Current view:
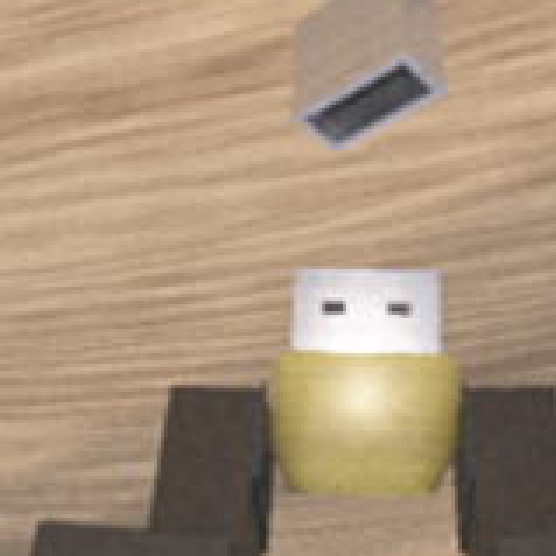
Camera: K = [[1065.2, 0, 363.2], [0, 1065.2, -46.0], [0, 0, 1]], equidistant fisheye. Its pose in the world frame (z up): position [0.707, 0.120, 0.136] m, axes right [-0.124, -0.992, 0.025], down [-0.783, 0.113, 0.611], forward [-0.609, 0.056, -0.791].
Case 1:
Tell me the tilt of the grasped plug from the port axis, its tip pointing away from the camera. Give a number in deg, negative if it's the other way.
-19
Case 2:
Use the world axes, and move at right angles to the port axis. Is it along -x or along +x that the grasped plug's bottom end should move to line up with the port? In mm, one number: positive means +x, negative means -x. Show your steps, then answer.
Move right ≈ 1.0 mm, along [-0.10, -1.00, 0.00]
Move farther from the camera ≈ 0.5 mm, along [-1.00, 0.10, 0.00]
x: 1.0 × -0.1 + 0.5 × -1.0 = -0.6 mm
So: -0.6
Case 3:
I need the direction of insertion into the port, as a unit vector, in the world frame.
[0.00, 0.00, -1.00]
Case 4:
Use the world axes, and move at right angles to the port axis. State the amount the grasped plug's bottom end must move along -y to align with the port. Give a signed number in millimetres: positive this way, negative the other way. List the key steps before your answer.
Move right ≈ 1.0 mm, along [-0.10, -1.00, 0.00]
Move farther from the camera ≈ 0.5 mm, along [-1.00, 0.10, 0.00]
y: 1.0 × -1.0 + 0.5 × 0.1 = -1.0 mm
So: 1.0
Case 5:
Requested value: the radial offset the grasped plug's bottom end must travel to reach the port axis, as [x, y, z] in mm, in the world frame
[-0.6, -1.0, 0.0]
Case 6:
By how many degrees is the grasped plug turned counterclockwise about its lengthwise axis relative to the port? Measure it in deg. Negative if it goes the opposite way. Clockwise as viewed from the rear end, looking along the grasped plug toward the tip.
-38
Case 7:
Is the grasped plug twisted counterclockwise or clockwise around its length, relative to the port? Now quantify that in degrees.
38 degrees clockwise
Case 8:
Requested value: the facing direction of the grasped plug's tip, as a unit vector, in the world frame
[0.32, -0.09, -0.94]
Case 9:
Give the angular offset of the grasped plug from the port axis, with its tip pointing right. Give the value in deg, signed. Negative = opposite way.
3
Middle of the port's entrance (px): (368, 105)
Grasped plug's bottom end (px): (367, 275)
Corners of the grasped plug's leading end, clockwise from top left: (294, 266), (439, 269), (436, 284), (297, 281)
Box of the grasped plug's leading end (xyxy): [294, 266, 439, 284]
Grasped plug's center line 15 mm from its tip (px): (364, 386)
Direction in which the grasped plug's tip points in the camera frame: [0.02, -0.84, 0.55]
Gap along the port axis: 32.1 mm
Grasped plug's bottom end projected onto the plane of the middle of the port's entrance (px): (361, 103)
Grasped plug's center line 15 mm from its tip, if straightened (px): (370, 373)
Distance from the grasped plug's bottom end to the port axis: 1.1 mm
